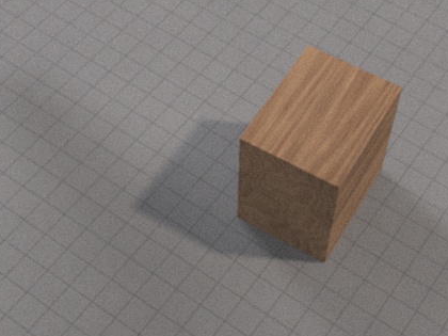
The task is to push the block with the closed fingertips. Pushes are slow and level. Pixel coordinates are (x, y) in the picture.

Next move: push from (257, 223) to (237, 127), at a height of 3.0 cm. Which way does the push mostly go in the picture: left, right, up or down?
up

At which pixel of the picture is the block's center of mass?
(316, 155)

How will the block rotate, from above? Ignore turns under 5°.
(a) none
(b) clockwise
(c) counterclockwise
b
